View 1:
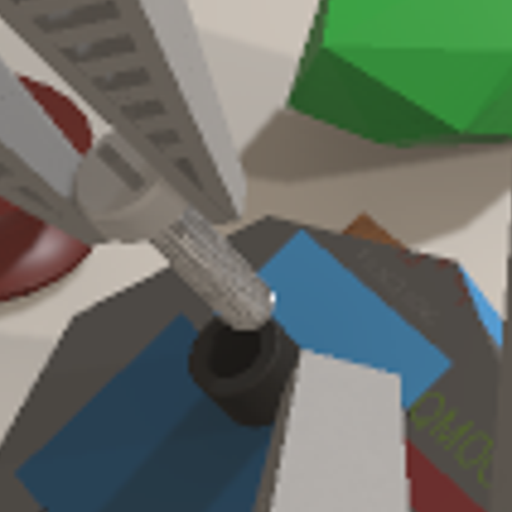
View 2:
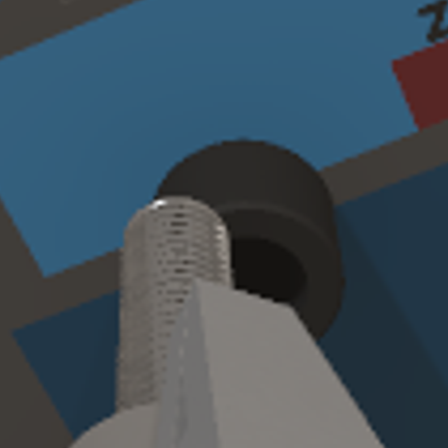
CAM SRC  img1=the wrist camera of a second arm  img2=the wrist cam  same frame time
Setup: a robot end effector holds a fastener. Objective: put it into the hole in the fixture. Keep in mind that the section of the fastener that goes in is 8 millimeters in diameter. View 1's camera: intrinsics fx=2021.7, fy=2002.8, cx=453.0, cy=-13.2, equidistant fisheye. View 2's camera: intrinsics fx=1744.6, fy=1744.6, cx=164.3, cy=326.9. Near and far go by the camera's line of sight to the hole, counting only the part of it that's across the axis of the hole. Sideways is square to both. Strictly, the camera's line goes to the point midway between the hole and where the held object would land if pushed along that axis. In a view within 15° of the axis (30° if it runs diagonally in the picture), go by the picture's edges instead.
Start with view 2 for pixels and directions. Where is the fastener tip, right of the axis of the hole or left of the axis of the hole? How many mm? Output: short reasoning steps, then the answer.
Leading end at [176, 242], hole at [246, 290]
Gap along the axis ≈ 0.2 mm
Pushed straight in, it lands at [176, 241]
Its miss has a component of 68.6 px left
Scale that way ≈ 13.61 px/mm
Offset = 68.6 / 13.61 = 5.0 mm
=> left, 5.0 mm
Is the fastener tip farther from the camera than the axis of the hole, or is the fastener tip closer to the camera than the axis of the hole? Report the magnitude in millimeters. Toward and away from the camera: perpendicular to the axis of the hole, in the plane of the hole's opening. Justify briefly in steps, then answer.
View 2: leading end at [176, 242], hole at [246, 290]
View 1: leading end at [250, 308], hole at [232, 349]
Let g be the gap along the axis, d the offset away from view 2's camera, and s the offset to the right in view 2
s ≈ -5.0 mm
In view 2 it looks -3.9 mm out along the axis: 0.52 g + 0.85 d + 0.03 s = -3.9
In view 1 it looks 6.0 mm across the axis (right is positive): -0.93 d - 0.36 s = 6.0
Solving: g = 0.2 mm, d = -4.5 mm
=> closer, 4.5 mm
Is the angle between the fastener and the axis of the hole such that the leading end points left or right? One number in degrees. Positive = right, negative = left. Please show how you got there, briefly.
Leading end at [176, 242]
10 mm back along its center line: [176, 315]
If it were straight, that would be at [176, 315]
The difference has a component of 0.0 px right
At about 14.71 px/mm, that's 0.0 / 14.71 = 0.0 mm
Its rear end leans asin(0.0 / 10) = 0° that way
=> 0
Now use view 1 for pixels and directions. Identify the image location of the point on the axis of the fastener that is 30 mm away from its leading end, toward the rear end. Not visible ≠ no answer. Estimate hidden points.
[147, 197]
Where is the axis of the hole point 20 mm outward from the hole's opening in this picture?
[164, 279]
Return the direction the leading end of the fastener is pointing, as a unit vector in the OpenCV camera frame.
[0.38, 0.60, 0.71]
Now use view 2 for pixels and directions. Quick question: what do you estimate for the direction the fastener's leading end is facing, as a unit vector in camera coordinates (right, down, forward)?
[0.00, -0.54, 0.84]
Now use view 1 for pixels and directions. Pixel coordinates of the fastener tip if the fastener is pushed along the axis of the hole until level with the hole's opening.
[251, 308]
